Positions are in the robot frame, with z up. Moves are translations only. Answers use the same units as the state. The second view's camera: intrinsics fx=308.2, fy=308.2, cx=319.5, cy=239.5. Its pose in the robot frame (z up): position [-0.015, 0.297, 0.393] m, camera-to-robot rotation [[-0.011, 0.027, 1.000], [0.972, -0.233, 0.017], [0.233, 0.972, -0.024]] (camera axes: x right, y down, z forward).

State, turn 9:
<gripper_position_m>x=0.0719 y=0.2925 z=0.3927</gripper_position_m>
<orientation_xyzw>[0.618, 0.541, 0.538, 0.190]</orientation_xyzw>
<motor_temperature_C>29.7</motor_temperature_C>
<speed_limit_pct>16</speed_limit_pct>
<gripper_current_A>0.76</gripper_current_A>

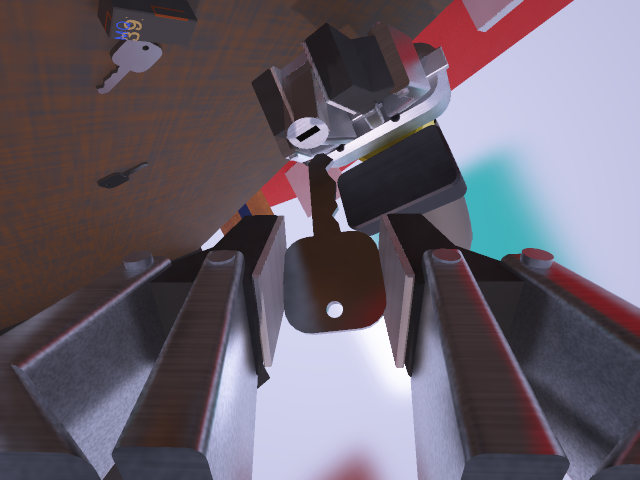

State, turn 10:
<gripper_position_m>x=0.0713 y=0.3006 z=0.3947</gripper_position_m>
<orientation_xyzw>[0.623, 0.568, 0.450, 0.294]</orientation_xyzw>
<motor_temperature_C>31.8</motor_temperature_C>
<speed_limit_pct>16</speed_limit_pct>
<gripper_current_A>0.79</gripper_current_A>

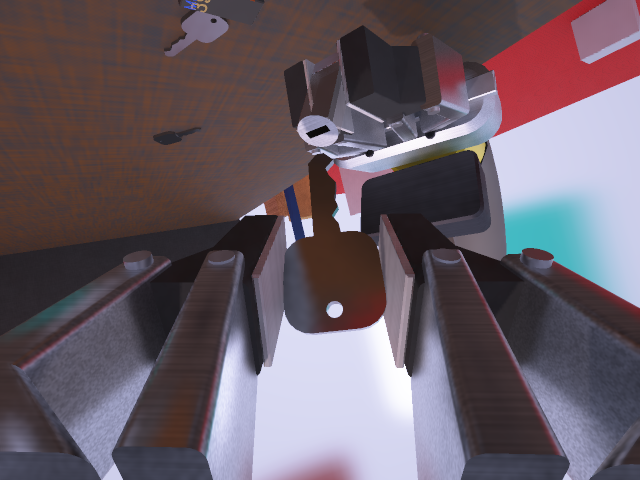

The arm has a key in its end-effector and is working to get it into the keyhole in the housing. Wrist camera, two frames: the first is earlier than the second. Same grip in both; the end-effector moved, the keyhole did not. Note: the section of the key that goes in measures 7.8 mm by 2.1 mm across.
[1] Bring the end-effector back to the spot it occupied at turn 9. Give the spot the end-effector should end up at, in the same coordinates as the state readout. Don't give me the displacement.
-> x=0.0719 y=0.2925 z=0.3927
